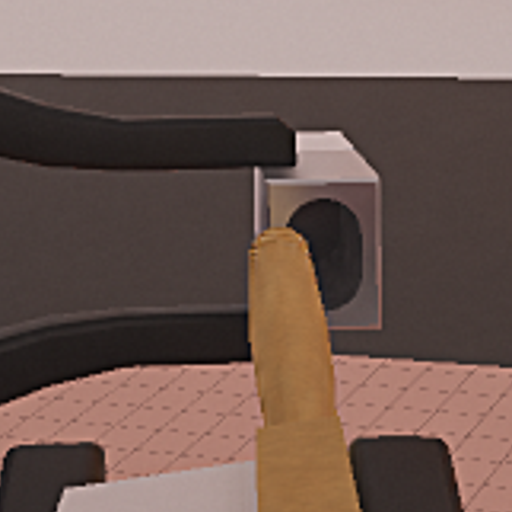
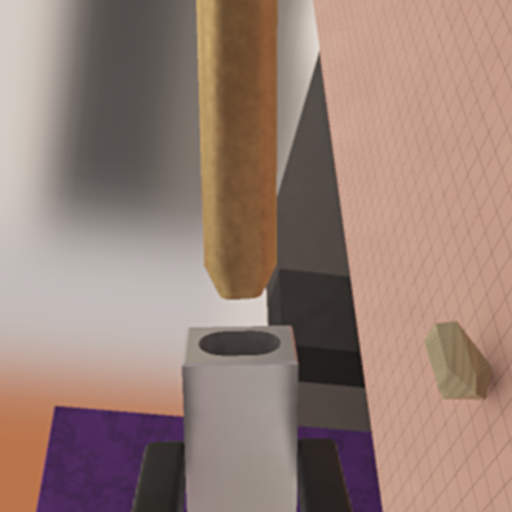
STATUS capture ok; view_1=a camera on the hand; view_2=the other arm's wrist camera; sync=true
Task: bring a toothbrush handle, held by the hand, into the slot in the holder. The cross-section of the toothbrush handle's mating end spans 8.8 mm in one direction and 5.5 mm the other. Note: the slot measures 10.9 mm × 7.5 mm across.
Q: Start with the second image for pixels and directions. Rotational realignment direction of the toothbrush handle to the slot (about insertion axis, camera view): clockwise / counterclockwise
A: clockwise
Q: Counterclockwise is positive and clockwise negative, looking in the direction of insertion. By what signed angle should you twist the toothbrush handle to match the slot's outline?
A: -7°
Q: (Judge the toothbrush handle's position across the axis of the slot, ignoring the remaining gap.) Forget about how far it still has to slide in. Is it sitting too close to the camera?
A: Yes
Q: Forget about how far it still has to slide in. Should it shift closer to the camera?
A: No
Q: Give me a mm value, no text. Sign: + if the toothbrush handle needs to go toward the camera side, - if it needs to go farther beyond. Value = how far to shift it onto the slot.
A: -4.4
